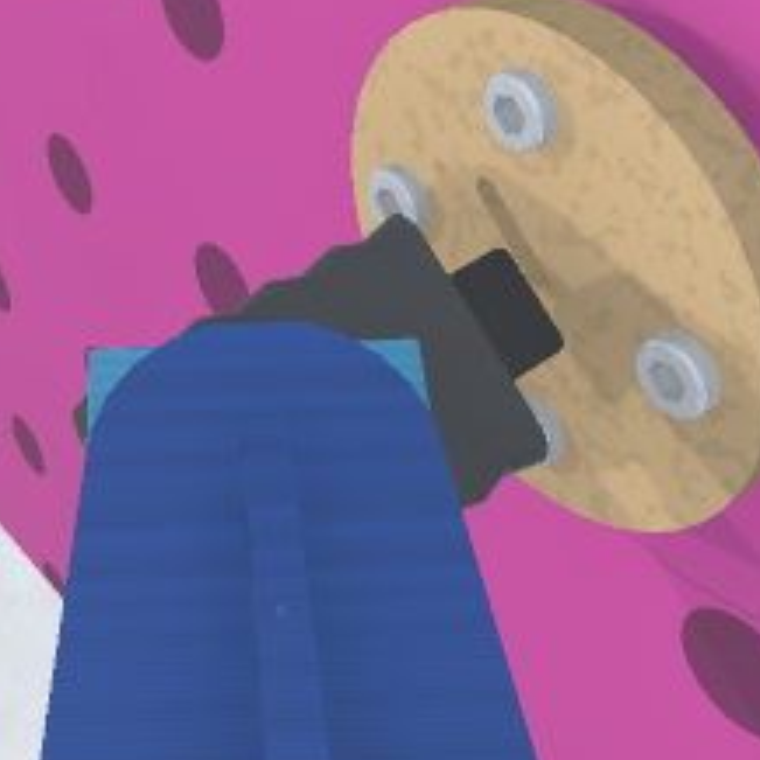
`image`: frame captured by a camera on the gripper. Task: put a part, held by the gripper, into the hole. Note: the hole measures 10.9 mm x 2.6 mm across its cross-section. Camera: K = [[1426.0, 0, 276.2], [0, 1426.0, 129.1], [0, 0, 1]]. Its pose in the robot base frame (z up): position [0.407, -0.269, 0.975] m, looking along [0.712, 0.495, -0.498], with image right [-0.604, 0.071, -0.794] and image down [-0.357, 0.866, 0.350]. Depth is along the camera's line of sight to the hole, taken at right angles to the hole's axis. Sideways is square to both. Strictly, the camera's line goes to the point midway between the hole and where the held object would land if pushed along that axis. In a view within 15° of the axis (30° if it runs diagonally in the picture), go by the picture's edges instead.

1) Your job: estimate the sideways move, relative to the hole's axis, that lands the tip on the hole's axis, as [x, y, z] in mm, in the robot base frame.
[4.0, -3.7, 0.0]
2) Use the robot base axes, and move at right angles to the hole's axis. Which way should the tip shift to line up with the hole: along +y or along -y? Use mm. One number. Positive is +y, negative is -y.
-3.7
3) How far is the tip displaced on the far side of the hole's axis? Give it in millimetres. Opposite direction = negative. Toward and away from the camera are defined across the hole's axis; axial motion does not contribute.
-0.1
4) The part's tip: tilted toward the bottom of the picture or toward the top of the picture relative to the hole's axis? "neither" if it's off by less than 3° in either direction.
neither
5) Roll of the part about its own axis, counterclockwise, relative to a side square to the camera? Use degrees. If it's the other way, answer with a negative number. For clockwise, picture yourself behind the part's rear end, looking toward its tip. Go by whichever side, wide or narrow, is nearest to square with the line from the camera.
0.4
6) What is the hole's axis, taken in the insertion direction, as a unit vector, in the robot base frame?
[0.00, 0.00, -1.00]
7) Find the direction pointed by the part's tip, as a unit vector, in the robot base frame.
[-0.02, -0.04, -1.00]
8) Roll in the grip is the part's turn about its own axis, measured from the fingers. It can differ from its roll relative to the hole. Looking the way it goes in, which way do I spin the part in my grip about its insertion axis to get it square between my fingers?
Counterclockwise
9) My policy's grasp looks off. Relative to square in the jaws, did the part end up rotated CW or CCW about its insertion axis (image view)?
CW
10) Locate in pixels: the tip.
(530, 297)
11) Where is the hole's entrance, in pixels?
(511, 233)
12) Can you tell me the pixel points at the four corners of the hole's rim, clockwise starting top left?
(472, 184), (487, 174), (551, 284), (535, 292)
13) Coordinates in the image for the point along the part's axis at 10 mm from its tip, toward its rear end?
(442, 350)
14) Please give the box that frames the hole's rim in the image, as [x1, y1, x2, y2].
[472, 174, 551, 292]
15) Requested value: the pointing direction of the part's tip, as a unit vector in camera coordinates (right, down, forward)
[0.80, -0.38, 0.46]
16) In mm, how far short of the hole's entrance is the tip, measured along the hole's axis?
1.7 mm
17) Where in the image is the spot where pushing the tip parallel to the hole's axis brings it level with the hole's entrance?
(545, 289)
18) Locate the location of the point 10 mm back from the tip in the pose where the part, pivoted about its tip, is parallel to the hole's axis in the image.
(443, 347)
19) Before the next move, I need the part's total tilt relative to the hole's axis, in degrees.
2.6
